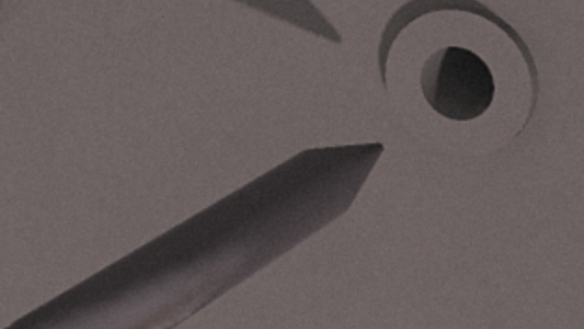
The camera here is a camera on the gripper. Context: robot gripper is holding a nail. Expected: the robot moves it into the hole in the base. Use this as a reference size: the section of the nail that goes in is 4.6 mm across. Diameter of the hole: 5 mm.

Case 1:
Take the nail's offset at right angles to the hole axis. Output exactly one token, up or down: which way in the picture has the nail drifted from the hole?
down
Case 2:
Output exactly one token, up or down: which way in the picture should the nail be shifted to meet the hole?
up
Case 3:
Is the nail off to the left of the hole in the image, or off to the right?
It's off to the left.
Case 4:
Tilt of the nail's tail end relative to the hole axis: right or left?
Left
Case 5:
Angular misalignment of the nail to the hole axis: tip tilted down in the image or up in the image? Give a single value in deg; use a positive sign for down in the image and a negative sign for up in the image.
-2.0
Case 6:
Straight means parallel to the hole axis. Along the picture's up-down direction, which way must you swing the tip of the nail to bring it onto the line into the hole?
Downward
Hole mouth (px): (457,83)
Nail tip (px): (379,147)
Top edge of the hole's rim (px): (458,47)
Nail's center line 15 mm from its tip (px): (241,233)
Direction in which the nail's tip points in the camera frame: [0.61, -0.25, 0.75]
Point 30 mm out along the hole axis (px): (254,259)
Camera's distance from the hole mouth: 11.2 cm
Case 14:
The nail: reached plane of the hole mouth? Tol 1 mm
No
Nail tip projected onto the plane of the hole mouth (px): (413,117)
